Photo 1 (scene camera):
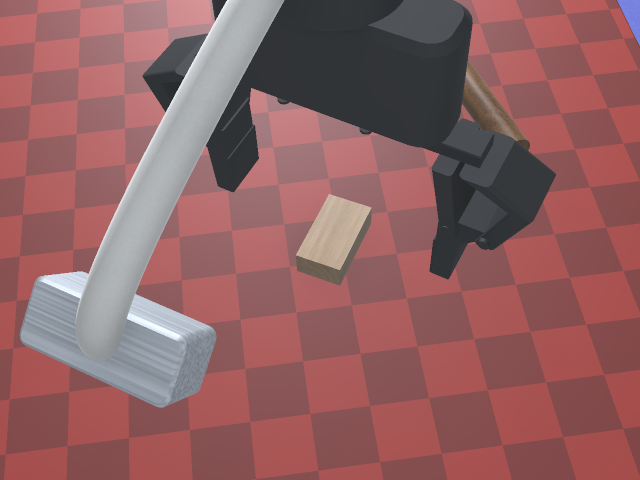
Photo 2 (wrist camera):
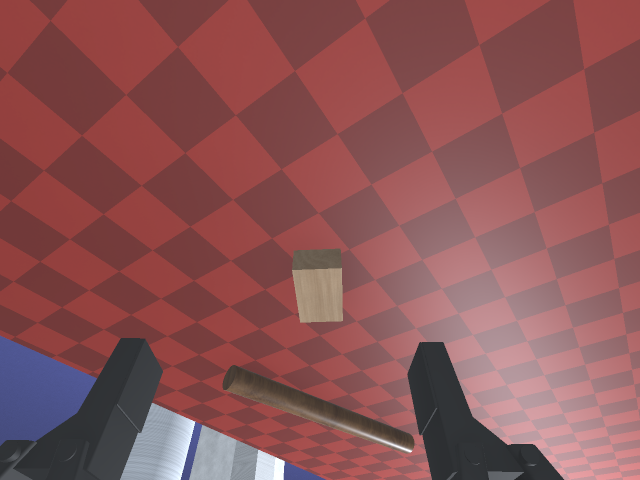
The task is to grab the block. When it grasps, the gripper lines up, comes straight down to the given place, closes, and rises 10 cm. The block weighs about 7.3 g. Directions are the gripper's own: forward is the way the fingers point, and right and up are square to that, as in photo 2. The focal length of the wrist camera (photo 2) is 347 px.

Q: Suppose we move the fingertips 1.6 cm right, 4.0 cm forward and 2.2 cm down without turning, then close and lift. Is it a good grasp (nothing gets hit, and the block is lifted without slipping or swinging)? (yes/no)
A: no

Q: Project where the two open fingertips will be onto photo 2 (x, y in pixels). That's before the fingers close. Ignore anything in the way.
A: (230, 305) and (420, 307)

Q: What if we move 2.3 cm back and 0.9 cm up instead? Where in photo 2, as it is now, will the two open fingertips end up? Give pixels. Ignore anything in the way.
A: (118, 409) and (434, 412)

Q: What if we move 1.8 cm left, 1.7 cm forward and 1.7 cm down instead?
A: (139, 339) and (356, 342)

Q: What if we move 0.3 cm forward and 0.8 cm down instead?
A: (164, 360) and (406, 363)

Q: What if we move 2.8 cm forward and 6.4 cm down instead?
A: (207, 370) and (379, 372)

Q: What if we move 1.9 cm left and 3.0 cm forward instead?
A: (134, 290) and (354, 294)

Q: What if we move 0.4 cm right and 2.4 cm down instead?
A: (181, 386) and (410, 389)

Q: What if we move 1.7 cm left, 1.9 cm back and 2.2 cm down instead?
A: (107, 434) and (365, 436)

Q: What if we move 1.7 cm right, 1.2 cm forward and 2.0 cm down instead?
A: (218, 354) and (436, 357)
